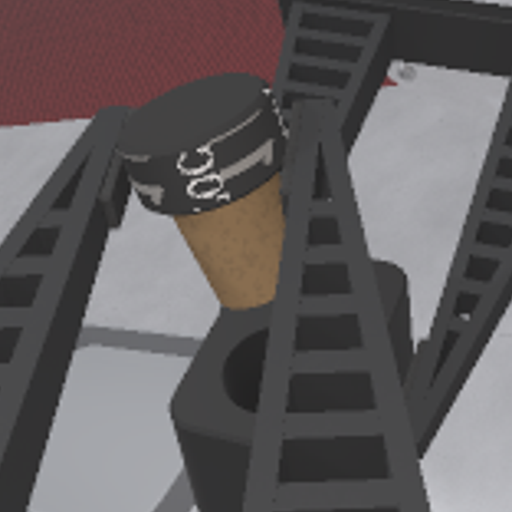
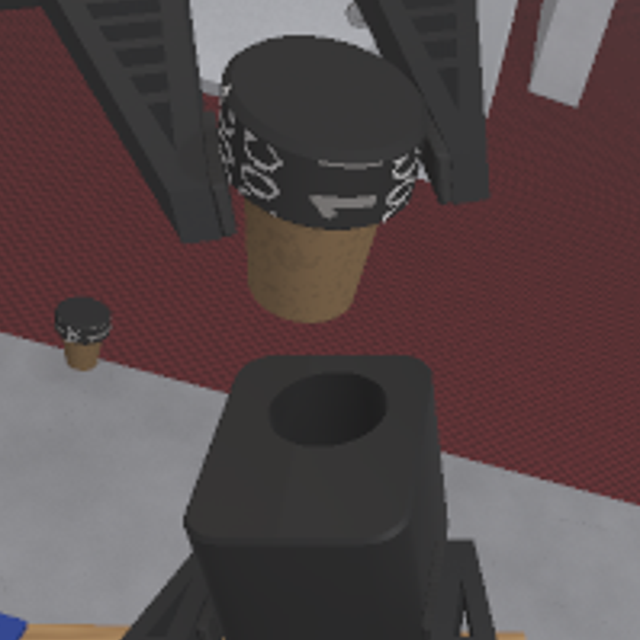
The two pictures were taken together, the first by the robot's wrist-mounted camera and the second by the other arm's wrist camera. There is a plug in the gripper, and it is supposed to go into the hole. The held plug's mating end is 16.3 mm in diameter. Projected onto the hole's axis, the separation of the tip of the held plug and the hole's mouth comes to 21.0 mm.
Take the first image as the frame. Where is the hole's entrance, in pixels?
[275, 368]
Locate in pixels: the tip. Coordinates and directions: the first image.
[260, 279]
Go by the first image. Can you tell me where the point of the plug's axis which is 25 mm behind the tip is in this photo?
[203, 137]
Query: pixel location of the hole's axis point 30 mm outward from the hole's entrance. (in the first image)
[250, 237]
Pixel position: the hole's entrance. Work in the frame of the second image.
[328, 408]
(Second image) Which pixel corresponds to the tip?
[301, 285]
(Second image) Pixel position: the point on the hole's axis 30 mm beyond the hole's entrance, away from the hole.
[292, 224]
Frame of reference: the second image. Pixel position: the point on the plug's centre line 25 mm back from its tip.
[324, 126]
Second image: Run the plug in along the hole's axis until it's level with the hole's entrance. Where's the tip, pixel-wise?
[326, 408]
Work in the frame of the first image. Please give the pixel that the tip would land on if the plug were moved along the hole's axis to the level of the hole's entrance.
[277, 368]
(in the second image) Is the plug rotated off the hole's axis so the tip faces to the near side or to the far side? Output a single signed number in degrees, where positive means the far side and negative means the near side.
+13
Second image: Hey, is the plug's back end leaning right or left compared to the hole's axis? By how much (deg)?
Right, 14°
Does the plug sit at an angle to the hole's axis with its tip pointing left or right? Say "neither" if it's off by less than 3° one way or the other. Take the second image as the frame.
Left
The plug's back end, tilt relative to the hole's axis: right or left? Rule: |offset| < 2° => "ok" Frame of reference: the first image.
Left
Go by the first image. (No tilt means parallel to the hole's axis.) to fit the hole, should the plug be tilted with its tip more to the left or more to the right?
left
